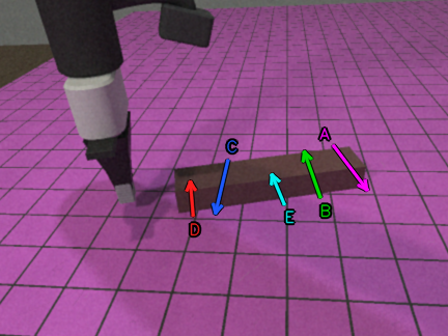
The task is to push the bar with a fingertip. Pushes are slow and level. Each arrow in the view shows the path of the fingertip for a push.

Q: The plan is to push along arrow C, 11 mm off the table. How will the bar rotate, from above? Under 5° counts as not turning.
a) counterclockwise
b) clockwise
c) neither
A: a
